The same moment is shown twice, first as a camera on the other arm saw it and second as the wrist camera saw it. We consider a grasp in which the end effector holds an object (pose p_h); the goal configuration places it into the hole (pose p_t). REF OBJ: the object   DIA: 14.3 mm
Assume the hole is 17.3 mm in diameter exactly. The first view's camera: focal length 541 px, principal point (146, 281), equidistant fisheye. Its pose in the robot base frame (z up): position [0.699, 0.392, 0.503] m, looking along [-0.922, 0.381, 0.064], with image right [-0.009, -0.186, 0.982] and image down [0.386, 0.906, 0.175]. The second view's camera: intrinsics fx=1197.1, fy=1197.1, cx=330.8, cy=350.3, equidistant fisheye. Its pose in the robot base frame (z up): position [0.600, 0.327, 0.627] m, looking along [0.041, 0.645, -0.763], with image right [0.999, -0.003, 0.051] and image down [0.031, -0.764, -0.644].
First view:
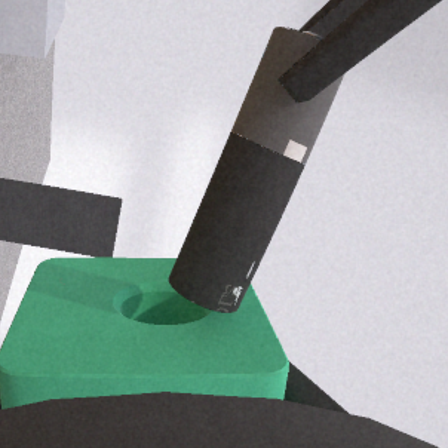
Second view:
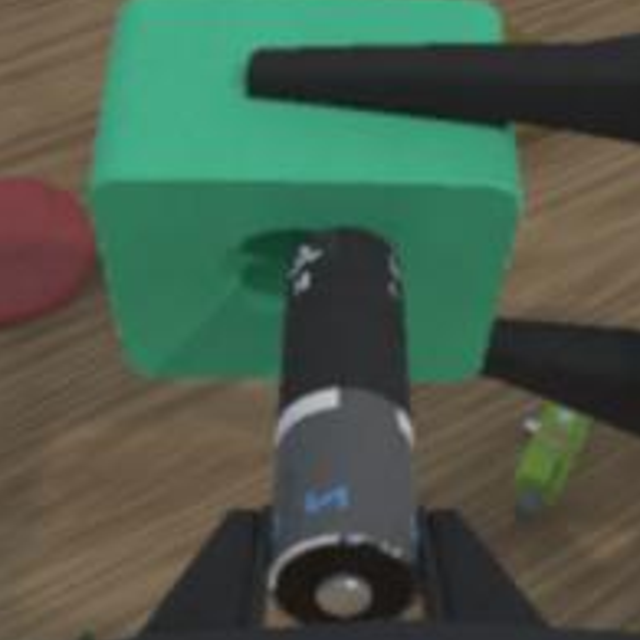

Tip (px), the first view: (202, 294)
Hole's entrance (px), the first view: (163, 301)
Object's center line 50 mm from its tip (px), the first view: (312, 42)
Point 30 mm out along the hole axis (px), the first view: (167, 151)
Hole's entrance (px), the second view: (297, 274)
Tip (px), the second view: (344, 272)
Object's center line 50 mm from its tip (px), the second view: (344, 589)
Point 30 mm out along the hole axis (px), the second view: (292, 485)
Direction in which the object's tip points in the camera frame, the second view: [0.01, -0.63, 0.77]
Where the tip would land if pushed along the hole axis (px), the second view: (344, 244)
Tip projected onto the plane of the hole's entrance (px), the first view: (201, 314)
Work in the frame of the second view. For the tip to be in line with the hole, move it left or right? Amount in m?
Left, 0.0060 m
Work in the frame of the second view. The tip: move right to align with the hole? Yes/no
No
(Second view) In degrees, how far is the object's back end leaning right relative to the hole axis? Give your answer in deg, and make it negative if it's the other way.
-1
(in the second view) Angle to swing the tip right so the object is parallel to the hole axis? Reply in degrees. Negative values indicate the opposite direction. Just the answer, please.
-1
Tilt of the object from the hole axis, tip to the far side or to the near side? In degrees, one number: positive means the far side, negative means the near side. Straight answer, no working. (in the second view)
20
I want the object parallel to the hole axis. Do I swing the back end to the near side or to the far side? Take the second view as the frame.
Far side
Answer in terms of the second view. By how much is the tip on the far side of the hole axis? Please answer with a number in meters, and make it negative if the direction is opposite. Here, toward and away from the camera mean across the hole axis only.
-0.0069
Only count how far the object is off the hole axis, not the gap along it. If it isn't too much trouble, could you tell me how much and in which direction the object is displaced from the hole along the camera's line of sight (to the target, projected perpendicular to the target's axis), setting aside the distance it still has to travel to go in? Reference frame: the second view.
6.9 mm toward the camera
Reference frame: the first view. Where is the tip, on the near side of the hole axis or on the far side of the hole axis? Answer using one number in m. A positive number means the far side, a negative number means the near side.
-0.0053
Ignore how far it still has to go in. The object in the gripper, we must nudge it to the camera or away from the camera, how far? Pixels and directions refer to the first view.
Away from the camera, 5.3 mm.
